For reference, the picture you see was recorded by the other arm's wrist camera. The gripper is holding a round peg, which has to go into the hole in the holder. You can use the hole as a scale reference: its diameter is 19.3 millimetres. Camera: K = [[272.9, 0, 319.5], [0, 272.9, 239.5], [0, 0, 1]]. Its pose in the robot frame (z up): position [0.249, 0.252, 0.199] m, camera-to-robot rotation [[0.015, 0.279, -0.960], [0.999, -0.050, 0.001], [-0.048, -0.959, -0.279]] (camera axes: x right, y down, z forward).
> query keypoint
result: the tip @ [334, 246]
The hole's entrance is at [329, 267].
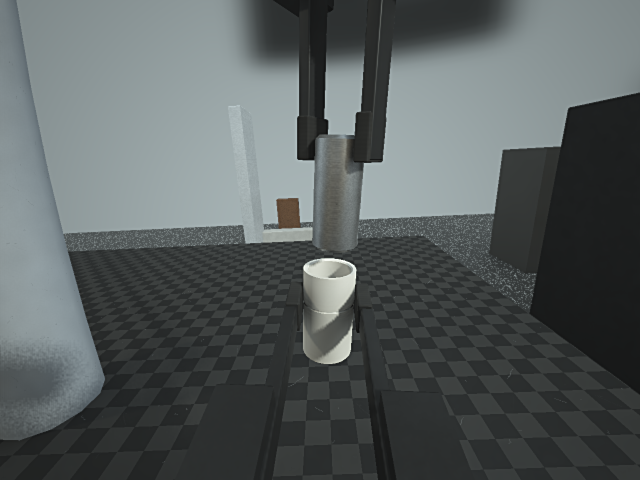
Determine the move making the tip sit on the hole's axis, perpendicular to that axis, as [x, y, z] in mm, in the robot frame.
[-1.5, -1.5, 0.1]
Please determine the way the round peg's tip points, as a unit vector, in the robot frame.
[-0.03, -0.09, -1.00]
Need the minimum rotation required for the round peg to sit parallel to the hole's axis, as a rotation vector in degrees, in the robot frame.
[1, -1, 0]
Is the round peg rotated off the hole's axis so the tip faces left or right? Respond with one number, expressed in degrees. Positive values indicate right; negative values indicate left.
-0.8
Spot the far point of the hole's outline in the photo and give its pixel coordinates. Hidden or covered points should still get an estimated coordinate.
[330, 259]
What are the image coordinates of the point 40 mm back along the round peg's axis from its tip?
[340, 147]
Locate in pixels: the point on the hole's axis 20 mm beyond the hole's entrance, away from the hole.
[331, 224]
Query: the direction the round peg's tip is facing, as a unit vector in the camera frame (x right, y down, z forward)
[-0.04, 0.95, 0.31]
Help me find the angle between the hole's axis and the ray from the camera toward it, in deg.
66.9 degrees
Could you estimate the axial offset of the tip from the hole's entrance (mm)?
11 mm
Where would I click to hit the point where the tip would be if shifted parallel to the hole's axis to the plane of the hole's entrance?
[333, 269]
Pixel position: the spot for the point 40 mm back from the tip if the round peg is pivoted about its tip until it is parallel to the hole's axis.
[338, 147]
